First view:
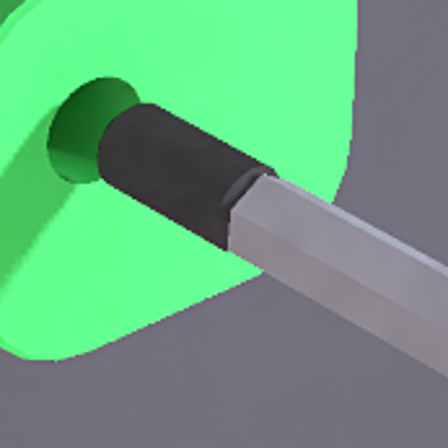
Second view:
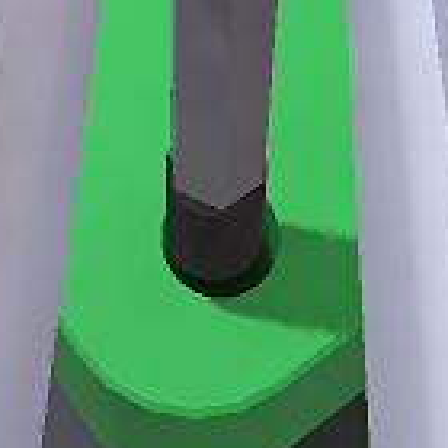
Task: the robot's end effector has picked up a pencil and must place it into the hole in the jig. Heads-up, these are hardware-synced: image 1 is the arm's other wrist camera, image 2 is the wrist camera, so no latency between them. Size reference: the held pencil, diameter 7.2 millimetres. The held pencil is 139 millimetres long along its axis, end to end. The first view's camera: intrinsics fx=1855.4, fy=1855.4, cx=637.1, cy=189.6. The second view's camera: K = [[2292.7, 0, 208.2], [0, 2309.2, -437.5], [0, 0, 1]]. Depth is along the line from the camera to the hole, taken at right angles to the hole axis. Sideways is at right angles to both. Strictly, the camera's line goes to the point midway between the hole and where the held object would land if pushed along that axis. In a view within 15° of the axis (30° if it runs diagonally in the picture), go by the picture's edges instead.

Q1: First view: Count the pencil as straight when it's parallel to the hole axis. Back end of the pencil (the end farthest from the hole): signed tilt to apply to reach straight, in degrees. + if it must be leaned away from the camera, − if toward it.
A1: -7.9°

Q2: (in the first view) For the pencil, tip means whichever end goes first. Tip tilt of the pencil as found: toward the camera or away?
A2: As found, the tip is tilted 7.9° toward the camera.

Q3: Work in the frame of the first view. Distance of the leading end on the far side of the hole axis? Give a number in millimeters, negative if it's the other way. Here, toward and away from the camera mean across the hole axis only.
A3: -1.1

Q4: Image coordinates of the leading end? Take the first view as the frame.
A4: (123, 139)

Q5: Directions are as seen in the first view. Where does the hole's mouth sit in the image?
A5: (95, 130)

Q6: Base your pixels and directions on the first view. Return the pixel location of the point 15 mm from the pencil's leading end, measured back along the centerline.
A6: (269, 221)

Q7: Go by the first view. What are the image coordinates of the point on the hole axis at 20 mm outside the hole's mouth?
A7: (268, 229)

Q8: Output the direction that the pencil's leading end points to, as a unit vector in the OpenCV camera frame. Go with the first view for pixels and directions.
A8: [-0.83, -0.42, 0.37]

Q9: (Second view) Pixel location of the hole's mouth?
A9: (220, 236)

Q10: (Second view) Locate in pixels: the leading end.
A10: (213, 238)

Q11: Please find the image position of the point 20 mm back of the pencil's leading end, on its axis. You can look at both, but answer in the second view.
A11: (218, 123)

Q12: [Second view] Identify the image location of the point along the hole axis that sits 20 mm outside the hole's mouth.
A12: (224, 163)

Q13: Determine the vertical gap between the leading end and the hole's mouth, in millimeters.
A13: 4.0

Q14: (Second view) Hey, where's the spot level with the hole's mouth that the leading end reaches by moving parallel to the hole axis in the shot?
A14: (212, 251)

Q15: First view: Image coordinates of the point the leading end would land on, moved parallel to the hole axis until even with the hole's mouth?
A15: (89, 120)
